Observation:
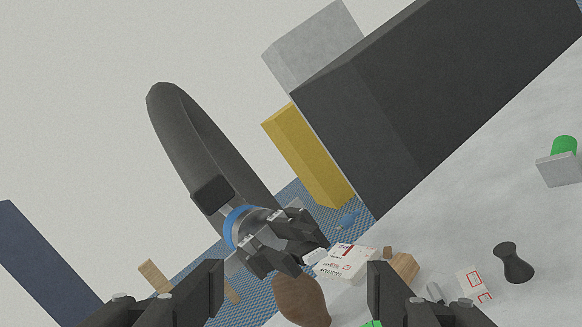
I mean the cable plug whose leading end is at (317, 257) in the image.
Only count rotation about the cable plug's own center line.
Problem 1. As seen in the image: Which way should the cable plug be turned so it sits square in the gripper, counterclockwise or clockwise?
Counterclockwise
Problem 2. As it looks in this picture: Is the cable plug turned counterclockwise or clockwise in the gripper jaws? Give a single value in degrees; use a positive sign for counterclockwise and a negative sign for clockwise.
-14
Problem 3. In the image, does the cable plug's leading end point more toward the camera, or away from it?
Toward
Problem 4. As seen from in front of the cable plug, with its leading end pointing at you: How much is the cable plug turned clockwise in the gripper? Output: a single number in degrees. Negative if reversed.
14
